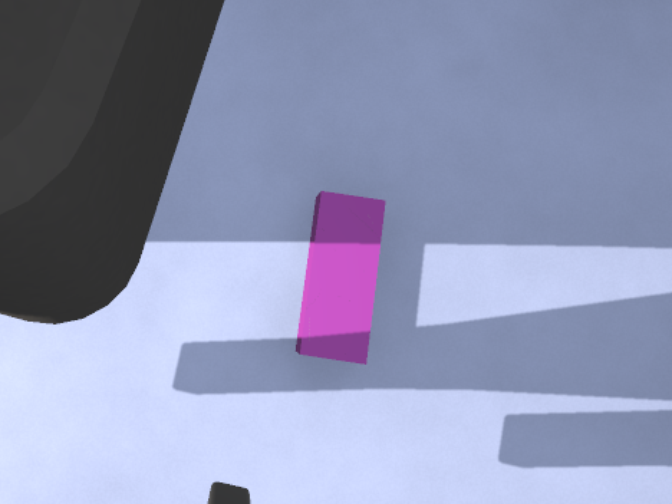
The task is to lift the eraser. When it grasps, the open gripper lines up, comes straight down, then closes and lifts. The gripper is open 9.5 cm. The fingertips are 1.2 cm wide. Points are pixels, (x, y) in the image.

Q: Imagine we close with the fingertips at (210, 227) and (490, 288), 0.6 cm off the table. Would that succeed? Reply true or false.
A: true
